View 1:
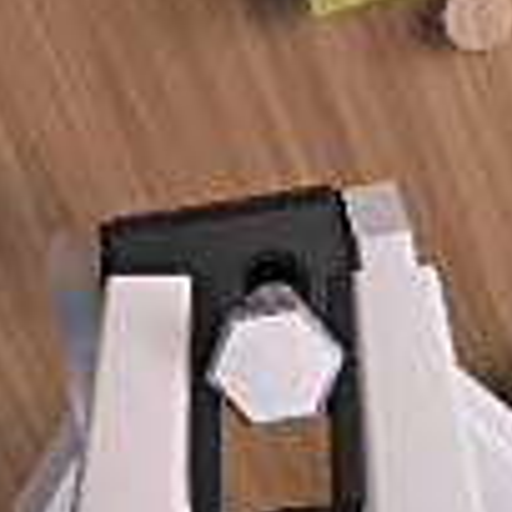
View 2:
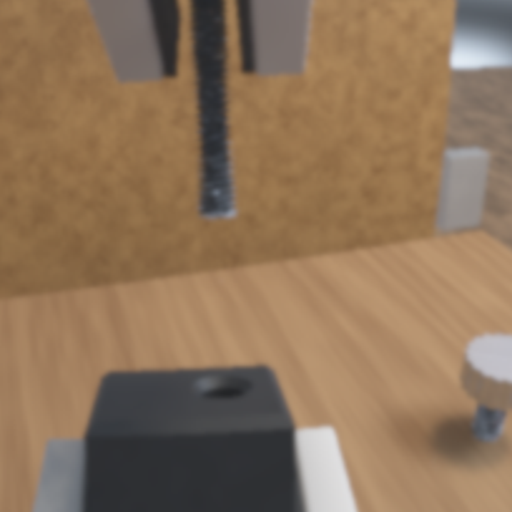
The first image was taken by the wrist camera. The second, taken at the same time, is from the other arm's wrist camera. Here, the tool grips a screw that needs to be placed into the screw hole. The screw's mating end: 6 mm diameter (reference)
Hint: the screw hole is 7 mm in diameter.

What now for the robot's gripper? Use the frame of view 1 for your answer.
It's lined up and straight, so slide it straight in.
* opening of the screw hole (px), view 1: [271, 286]
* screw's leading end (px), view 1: [272, 311]
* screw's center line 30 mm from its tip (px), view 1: [273, 351]
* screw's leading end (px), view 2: [217, 216]
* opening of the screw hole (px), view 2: [222, 386]
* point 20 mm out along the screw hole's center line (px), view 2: [218, 261]
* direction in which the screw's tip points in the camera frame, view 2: [0.05, 0.99, 0.13]
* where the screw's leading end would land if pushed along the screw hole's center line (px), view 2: [222, 386]
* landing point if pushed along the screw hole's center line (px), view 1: [271, 286]

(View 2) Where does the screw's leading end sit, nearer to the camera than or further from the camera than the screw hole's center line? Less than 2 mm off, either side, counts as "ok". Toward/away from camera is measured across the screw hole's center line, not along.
ok
